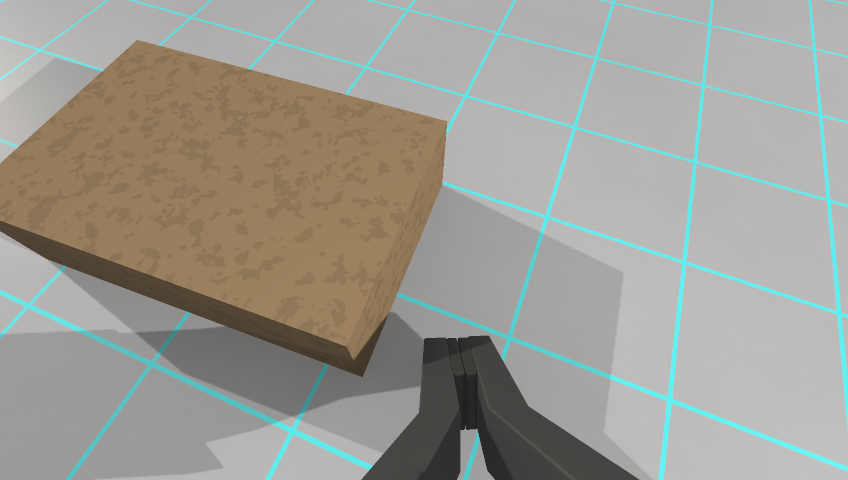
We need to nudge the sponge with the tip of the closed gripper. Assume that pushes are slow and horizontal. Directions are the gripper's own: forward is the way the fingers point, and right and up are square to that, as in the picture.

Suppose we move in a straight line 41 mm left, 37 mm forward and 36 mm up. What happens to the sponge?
It slides, and turns counterclockwise by about 5° (seen from above).
